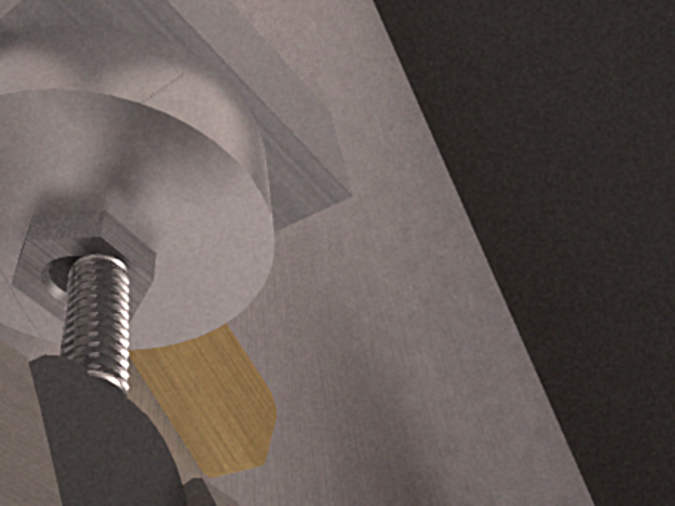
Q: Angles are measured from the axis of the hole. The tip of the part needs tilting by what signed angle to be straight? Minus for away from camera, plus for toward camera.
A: +6°
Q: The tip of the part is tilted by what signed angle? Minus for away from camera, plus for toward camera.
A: -6°
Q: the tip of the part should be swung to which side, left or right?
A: right
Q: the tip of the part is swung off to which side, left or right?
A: left
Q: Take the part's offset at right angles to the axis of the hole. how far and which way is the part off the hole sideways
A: 2.3 mm right
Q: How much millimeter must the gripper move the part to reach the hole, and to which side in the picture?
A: 2.3 mm to the left
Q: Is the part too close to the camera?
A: Yes.
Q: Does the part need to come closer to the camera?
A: No.
